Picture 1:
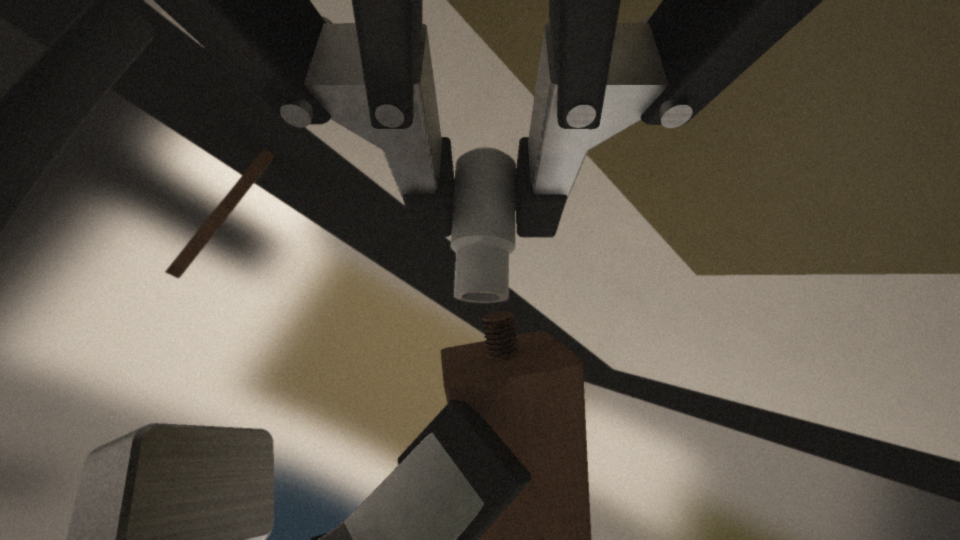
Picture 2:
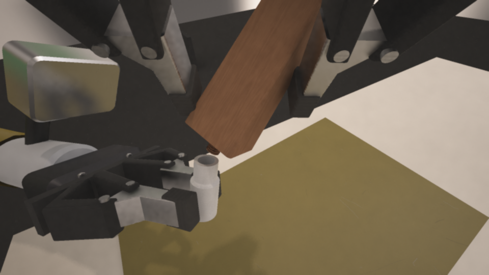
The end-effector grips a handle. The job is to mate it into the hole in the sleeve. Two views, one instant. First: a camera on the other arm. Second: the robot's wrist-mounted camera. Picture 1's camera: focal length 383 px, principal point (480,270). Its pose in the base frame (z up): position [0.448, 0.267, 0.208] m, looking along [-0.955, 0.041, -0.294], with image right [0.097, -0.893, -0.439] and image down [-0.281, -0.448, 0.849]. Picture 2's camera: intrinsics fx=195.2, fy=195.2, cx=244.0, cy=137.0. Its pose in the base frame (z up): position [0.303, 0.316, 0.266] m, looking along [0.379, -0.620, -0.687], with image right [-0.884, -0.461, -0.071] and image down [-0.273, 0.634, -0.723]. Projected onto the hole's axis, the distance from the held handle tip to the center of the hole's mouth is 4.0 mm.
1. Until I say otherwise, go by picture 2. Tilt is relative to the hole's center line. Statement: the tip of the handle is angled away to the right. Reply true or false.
false

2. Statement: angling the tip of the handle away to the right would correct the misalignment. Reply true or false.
true

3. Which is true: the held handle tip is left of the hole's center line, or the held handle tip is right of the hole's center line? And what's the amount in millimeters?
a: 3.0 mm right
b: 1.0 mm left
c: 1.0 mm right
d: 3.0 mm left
a

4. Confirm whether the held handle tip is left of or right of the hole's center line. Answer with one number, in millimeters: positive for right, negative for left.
+3.0

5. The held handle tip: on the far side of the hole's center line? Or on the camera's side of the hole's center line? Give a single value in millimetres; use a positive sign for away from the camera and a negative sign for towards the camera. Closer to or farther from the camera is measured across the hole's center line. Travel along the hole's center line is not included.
+3.0
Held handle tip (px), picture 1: (497,315)
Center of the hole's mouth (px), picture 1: (481,297)
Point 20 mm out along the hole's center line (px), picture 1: (478,383)
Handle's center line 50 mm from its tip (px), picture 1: (524,507)
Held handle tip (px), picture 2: (212,151)
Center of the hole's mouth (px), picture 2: (206,160)
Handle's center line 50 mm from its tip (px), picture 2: (262,68)
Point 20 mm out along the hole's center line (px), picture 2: (208,125)
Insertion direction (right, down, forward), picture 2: [-0.12, 0.92, 0.37]
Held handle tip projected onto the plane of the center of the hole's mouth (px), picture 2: (212,157)
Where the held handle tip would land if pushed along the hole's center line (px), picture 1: (497,298)

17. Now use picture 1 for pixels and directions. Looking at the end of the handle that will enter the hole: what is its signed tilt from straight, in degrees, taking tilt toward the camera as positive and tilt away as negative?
22°
